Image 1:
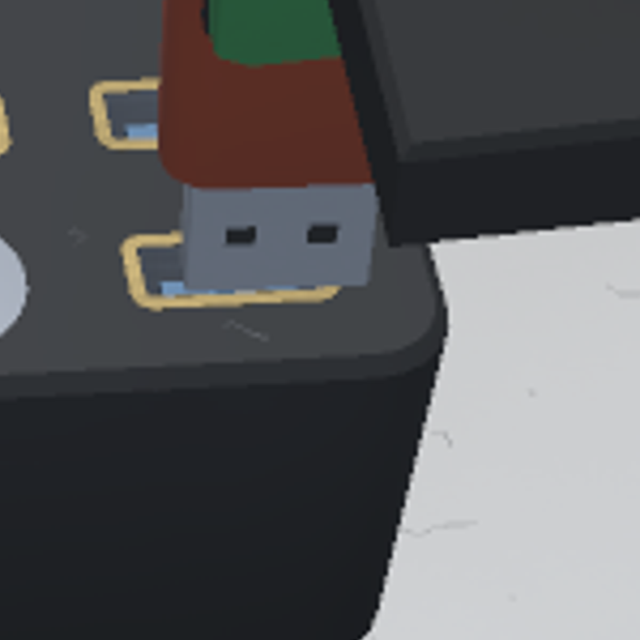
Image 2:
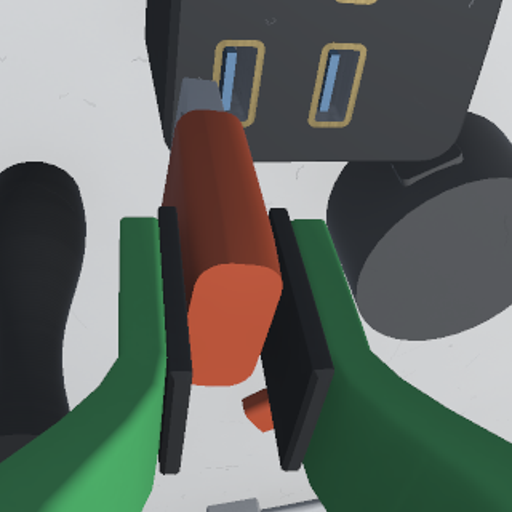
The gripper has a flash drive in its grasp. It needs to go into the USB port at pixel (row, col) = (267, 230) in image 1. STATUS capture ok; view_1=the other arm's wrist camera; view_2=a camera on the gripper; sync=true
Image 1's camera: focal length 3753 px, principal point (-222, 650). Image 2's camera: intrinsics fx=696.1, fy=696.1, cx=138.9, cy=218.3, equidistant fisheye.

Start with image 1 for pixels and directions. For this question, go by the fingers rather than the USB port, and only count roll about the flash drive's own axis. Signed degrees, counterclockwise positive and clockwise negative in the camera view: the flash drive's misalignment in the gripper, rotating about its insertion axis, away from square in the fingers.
-5.3°

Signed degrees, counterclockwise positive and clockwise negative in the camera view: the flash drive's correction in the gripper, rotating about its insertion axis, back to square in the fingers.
5.3°

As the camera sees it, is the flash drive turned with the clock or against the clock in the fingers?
with

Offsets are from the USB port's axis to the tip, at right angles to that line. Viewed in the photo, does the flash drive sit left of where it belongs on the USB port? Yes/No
No

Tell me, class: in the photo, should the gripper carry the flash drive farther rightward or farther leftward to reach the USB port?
It should carry it farther leftward.

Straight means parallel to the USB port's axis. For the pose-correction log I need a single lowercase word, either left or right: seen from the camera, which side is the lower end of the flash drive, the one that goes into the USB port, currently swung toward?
right

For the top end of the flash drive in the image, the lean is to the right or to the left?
left

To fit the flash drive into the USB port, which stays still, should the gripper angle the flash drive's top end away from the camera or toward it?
Angle the top end 5.1 degrees away from the camera.

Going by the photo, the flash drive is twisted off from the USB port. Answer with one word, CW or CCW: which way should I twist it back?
CCW

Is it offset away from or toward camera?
Toward
